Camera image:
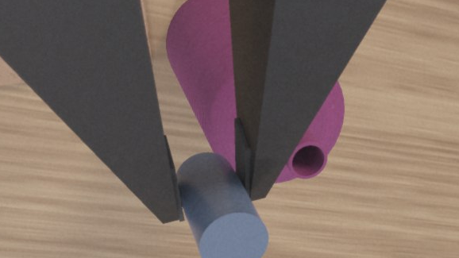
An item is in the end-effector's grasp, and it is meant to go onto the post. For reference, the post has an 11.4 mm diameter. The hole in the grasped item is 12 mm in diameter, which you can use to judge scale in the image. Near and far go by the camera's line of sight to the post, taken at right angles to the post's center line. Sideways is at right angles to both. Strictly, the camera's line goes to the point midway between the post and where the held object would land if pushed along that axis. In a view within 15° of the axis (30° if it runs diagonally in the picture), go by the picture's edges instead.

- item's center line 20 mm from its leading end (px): [222, 217]
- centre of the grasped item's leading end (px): [204, 179]
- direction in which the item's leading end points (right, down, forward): [-0.27, -0.47, 0.84]
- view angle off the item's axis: 30°
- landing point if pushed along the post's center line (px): [202, 175]
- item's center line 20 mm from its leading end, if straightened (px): [221, 217]
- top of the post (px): [308, 160]
